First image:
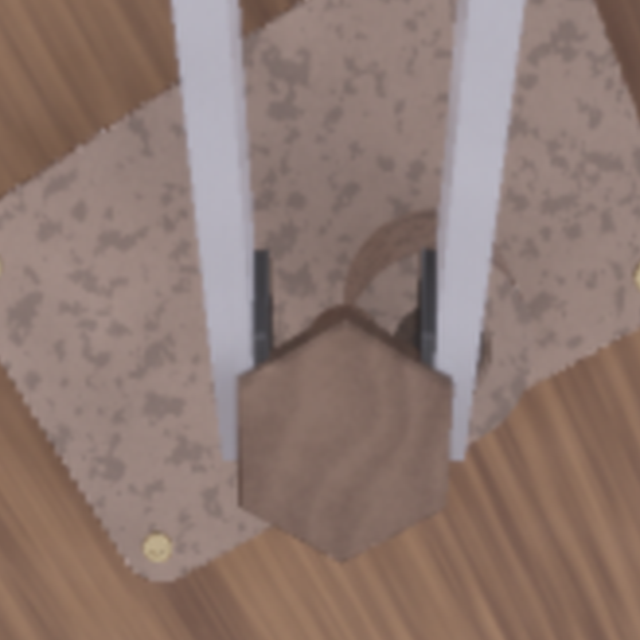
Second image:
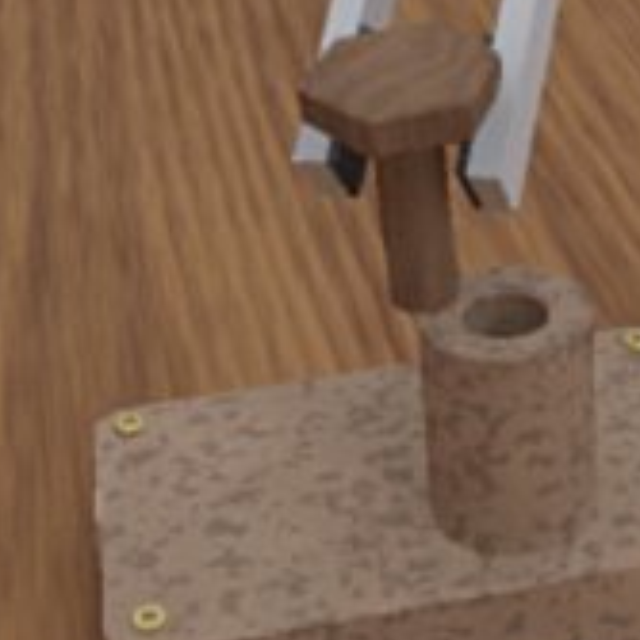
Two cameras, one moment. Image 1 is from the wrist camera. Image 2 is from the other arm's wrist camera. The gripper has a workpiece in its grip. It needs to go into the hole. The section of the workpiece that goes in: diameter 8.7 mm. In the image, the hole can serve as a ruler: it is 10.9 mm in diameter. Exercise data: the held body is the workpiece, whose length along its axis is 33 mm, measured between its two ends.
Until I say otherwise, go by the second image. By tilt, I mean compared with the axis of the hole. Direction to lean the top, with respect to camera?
Away from the camera.
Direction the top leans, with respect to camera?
Toward the camera.
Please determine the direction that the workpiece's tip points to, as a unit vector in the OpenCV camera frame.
[0.06, 0.84, 0.54]
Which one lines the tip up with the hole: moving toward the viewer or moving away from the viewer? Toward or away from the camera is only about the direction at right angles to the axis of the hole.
toward
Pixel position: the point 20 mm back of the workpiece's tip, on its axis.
[409, 160]
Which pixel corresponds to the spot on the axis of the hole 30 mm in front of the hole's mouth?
[494, 93]
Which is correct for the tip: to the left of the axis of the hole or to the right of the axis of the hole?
left
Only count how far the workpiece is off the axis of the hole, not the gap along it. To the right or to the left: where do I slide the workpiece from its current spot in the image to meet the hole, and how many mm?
To the right, 9.8 mm
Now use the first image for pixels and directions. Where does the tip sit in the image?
[344, 343]
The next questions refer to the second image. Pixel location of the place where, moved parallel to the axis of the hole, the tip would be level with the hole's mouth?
[424, 297]
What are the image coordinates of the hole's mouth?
[504, 311]
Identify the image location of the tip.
[424, 294]
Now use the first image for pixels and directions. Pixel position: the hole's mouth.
[437, 353]
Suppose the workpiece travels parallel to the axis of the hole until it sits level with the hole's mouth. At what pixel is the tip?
[344, 342]
